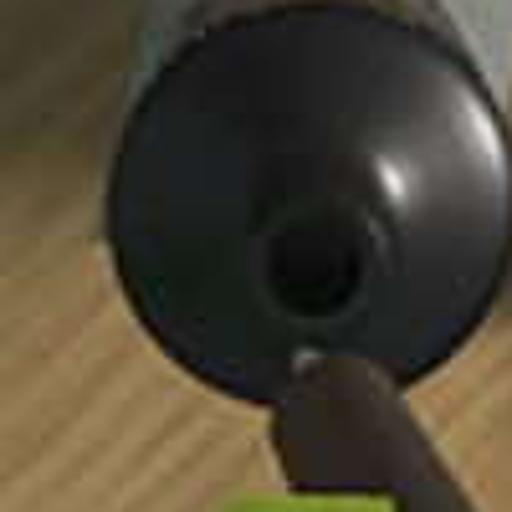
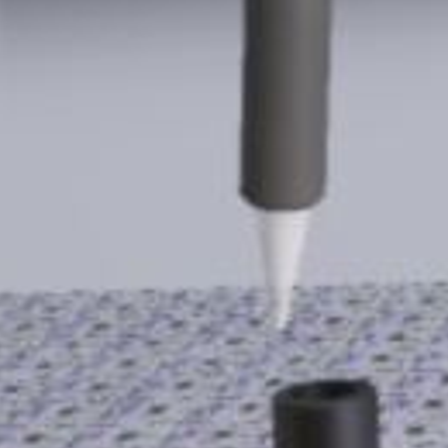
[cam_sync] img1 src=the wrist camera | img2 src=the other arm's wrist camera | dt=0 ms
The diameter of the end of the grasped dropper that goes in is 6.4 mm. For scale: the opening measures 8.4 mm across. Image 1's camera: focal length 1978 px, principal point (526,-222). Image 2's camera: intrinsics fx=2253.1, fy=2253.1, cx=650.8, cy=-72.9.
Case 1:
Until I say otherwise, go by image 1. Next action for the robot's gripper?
Swing the grasped dropper's back end 10 deg left, pivoting on its tip. Move the grasped dropper 1.0 mm right and 5.1 mm up in the image. Then push it straight in.
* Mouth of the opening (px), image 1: (314,268)
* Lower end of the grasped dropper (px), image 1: (301,356)
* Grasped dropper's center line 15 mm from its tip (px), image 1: (333,416)
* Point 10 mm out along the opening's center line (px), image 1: (313,299)
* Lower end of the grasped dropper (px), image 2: (278,327)
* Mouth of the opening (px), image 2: (324,391)
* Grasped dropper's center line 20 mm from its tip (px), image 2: (283,160)
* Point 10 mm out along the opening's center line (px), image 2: (319,306)
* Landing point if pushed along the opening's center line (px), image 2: (282,398)
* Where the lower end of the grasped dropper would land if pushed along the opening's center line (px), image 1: (302,327)
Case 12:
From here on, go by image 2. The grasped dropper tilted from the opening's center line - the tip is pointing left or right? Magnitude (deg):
5 deg left
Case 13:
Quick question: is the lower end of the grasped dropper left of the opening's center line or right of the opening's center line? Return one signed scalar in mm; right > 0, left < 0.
-4.8
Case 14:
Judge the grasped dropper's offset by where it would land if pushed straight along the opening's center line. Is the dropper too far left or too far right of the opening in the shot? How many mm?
Left, 4.8 mm
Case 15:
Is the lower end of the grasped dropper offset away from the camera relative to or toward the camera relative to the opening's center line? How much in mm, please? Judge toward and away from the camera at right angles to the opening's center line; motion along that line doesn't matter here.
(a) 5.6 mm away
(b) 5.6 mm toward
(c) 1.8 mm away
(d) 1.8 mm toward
d
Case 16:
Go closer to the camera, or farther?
Farther.
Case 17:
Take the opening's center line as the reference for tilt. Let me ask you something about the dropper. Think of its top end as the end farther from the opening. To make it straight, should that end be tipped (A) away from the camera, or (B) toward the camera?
A
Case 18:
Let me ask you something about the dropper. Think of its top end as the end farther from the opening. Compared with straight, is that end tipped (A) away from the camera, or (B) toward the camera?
B
